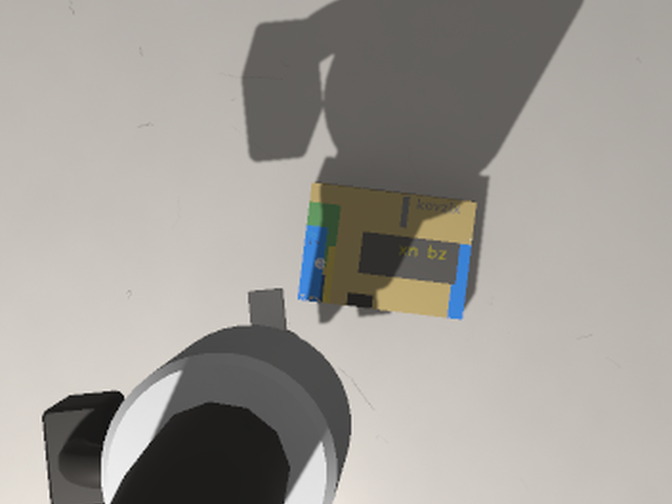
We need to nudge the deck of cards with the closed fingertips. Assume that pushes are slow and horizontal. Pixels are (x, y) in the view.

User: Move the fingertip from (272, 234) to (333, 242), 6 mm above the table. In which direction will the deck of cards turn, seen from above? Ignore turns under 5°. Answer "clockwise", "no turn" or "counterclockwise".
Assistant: no turn

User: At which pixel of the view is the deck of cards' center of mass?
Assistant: (387, 249)

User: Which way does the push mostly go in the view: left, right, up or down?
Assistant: right
